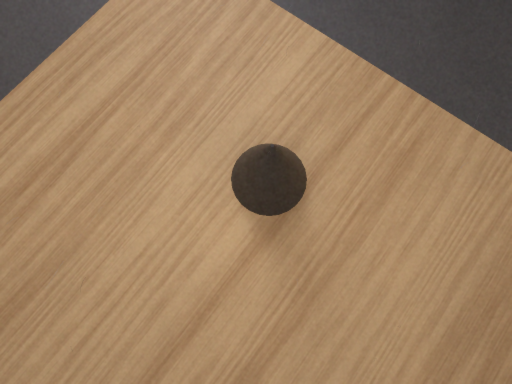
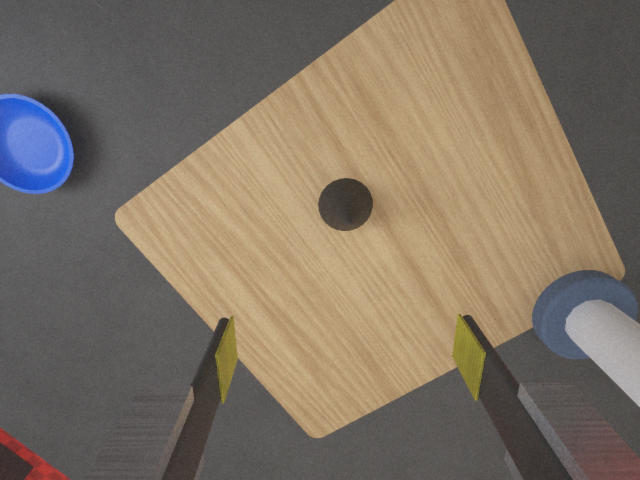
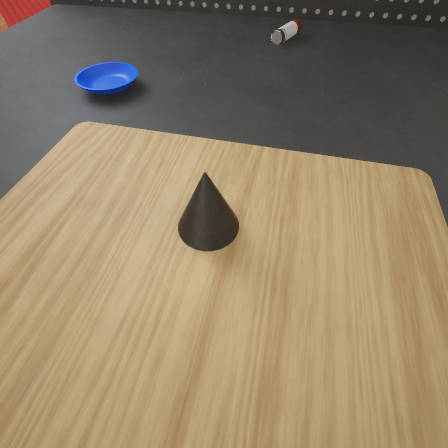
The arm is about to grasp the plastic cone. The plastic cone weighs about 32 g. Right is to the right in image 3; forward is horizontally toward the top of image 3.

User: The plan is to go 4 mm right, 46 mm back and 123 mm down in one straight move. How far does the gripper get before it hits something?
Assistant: All the way
